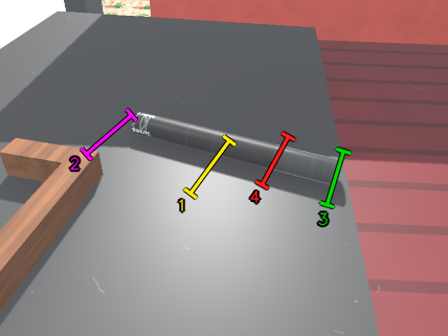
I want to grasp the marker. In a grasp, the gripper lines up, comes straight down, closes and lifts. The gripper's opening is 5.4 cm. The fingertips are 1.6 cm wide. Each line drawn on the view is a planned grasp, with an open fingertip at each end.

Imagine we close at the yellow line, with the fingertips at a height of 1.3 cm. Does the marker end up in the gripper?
No
